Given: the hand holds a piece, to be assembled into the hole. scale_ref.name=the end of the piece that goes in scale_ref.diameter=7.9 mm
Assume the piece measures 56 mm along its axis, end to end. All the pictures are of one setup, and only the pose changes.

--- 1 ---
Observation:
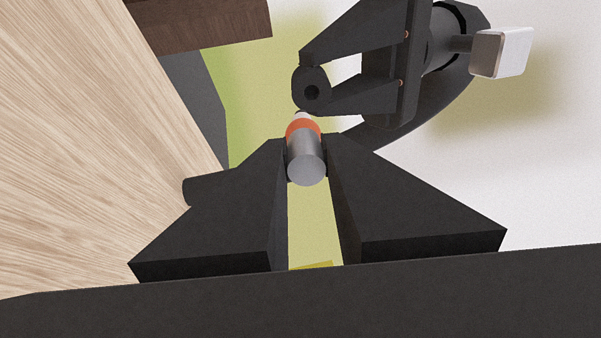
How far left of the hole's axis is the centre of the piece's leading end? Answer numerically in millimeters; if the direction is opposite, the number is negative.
+7.9

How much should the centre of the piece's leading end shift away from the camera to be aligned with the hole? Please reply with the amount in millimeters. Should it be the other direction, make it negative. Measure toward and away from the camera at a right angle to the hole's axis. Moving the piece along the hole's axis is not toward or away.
-8.6

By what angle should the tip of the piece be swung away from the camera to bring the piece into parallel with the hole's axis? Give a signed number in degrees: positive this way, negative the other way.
0

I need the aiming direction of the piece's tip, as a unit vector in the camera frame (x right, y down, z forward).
[-0.03, -0.56, 0.83]

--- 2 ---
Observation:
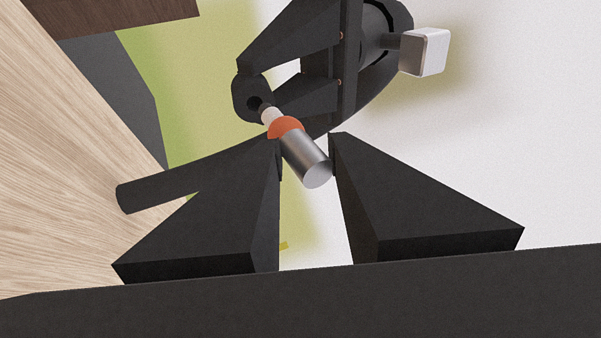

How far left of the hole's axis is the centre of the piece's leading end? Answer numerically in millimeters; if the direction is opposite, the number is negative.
-4.5

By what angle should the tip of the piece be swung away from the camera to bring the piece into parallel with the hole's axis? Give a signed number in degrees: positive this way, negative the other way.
+10

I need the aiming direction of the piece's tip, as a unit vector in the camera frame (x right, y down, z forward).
[-0.48, -0.63, 0.62]

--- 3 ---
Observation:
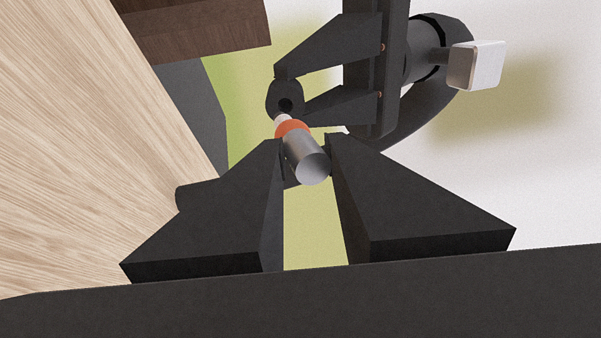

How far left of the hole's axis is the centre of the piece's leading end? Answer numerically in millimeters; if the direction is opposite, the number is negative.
+2.5

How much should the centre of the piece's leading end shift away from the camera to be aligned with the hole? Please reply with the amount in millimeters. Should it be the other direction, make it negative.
-4.0

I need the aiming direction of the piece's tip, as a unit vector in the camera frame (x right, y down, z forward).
[-0.30, -0.52, 0.80]

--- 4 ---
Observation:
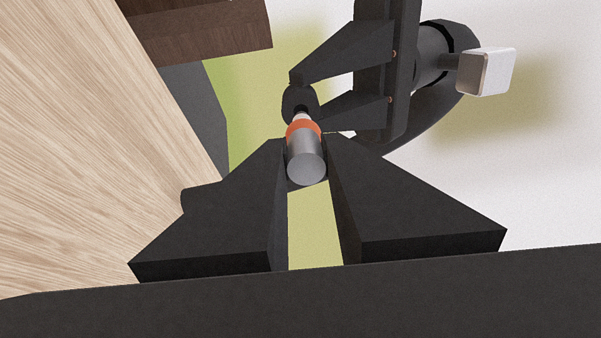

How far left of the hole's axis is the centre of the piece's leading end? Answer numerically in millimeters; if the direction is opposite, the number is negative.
0.0

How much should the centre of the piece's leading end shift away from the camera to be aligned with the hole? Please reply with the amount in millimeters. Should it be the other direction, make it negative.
0.0

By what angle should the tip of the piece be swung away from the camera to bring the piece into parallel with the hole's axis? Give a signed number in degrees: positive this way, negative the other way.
0

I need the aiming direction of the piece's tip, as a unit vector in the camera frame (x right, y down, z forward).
[-0.03, -0.53, 0.85]

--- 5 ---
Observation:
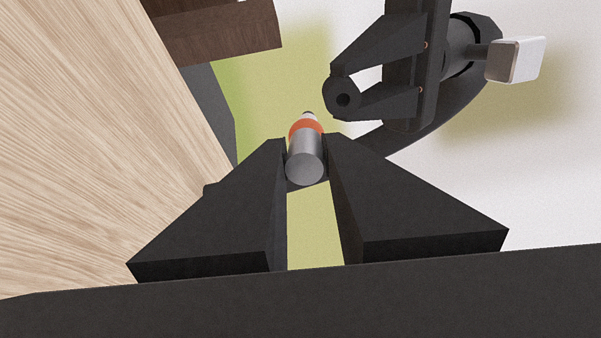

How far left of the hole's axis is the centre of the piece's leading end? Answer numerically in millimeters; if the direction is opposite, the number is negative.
+22.9

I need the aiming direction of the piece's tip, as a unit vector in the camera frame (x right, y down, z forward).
[0.05, -0.54, 0.84]

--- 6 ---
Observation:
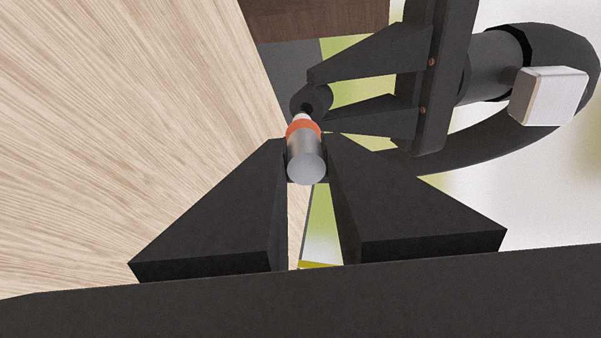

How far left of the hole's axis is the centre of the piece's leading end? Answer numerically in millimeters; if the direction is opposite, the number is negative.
-5.0

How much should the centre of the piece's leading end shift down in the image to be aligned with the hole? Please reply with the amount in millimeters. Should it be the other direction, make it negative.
+4.1

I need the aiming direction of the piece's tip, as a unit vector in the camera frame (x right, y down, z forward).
[-0.03, -0.53, 0.85]

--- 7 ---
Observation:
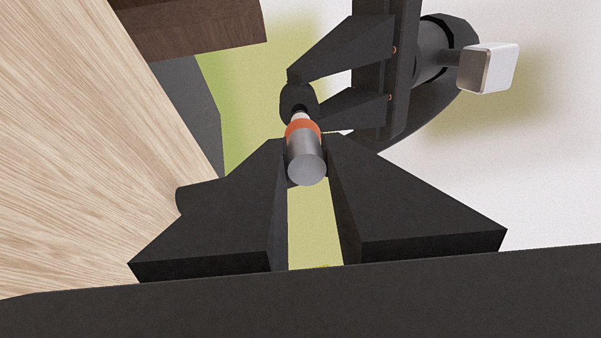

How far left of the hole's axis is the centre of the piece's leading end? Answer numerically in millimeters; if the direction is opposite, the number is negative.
+0.2

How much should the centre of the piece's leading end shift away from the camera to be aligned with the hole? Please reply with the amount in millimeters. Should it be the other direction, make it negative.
-1.5

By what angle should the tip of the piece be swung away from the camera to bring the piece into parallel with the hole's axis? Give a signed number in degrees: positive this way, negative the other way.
0

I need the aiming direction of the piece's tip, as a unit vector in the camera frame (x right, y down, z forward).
[-0.05, -0.55, 0.83]

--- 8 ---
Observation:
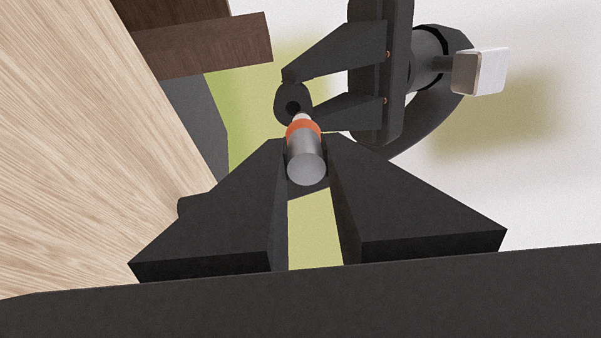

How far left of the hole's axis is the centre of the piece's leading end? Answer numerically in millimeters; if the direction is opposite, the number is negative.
-4.6

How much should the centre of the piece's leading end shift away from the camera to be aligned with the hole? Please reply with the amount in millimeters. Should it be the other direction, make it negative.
-2.9

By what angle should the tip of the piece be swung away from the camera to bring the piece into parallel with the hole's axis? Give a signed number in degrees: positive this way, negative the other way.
+3

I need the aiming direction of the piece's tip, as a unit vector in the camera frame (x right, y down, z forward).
[-0.03, -0.53, 0.85]
